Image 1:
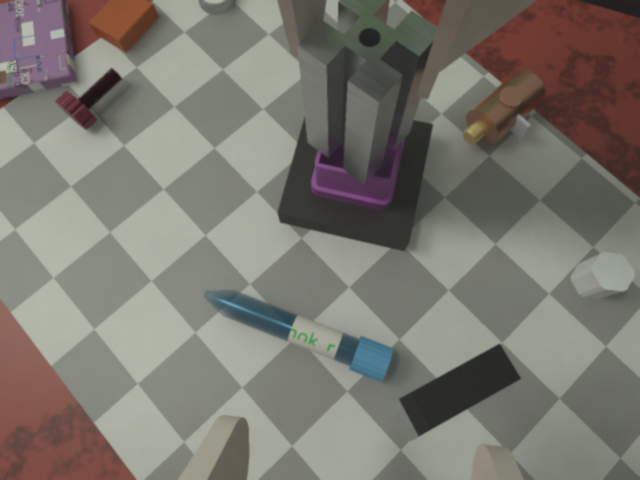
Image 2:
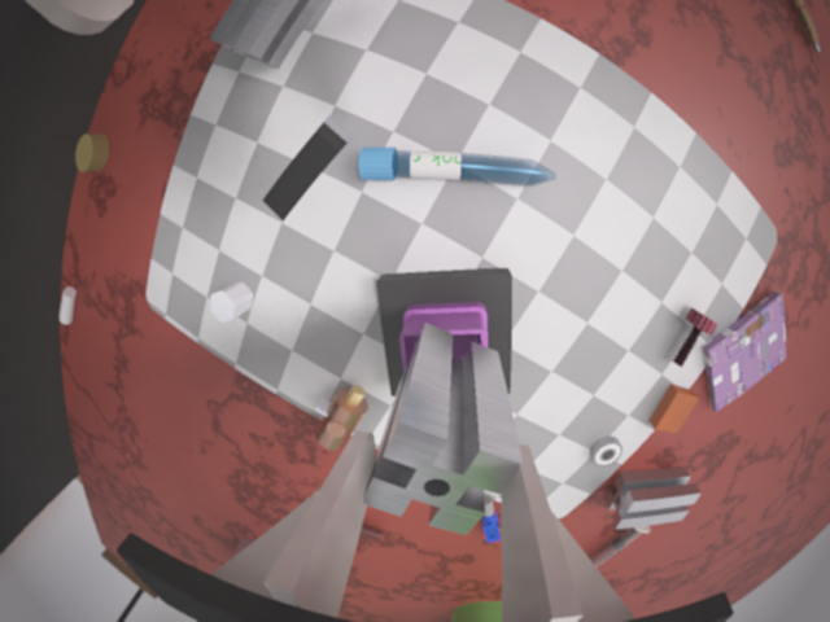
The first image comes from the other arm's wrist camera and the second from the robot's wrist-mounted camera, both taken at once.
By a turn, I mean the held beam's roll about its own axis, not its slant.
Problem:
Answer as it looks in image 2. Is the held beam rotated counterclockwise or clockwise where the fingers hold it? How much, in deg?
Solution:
Clockwise, 19°
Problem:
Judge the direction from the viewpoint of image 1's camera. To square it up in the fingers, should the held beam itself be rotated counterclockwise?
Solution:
Yes
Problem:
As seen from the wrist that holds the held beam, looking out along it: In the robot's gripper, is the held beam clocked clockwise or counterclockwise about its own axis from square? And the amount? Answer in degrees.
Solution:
Clockwise, 19°
